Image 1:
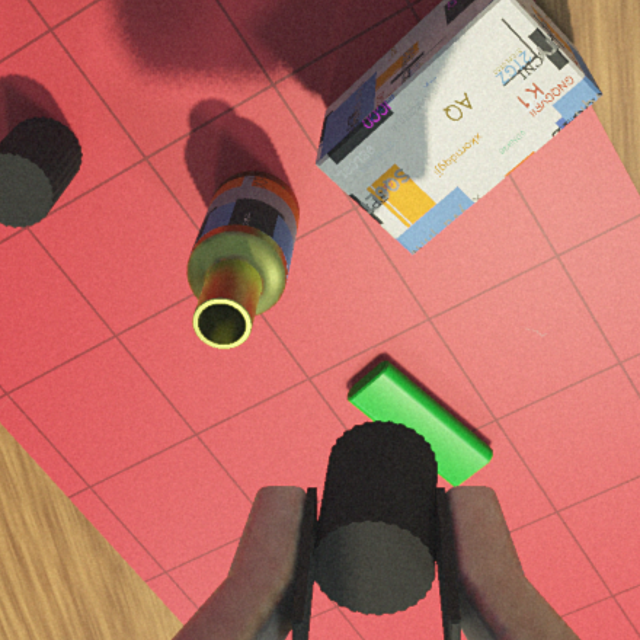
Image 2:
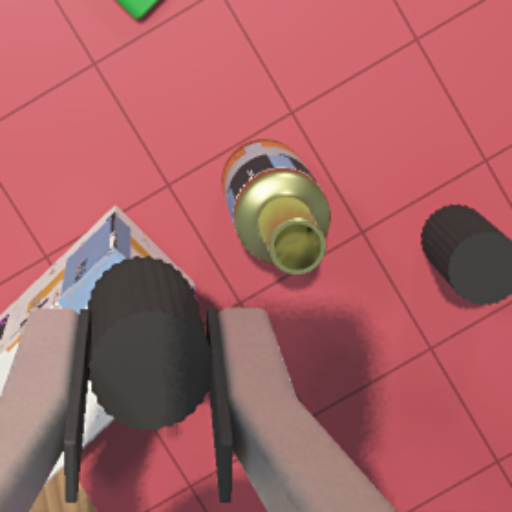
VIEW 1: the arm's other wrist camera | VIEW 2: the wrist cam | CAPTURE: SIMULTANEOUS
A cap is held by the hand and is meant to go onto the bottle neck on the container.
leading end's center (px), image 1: (383, 464)
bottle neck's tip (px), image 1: (222, 324)
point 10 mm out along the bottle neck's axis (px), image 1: (214, 348)
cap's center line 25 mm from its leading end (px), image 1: (373, 562)
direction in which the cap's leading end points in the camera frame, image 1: [0.07, -0.41, 0.91]
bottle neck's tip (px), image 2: (297, 247)
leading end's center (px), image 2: (141, 308)
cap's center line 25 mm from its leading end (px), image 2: (150, 366)
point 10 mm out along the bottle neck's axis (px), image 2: (304, 261)
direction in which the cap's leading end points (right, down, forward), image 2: [-0.07, -0.11, 0.99]
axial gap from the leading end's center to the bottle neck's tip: 44.4 mm
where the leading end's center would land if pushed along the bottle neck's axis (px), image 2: (139, 235)
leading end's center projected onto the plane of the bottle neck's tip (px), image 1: (385, 337)

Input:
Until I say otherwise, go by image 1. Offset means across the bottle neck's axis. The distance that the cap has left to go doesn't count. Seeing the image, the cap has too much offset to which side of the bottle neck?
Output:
The right

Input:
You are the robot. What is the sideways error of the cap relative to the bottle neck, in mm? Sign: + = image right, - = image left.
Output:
+37.4 mm

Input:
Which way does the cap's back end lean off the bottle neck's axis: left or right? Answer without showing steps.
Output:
left

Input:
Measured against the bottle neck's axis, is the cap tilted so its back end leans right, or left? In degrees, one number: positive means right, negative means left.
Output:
-3
